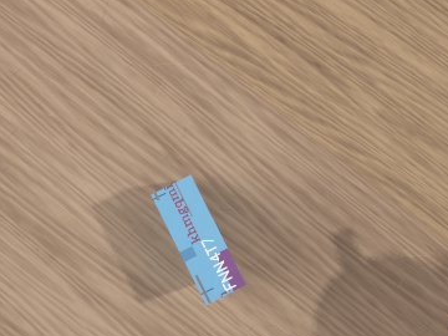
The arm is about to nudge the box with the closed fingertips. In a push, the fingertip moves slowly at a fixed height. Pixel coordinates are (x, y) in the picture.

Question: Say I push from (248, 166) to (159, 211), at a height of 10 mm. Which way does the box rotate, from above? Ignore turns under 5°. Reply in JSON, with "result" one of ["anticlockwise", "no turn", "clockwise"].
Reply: {"result": "anticlockwise"}
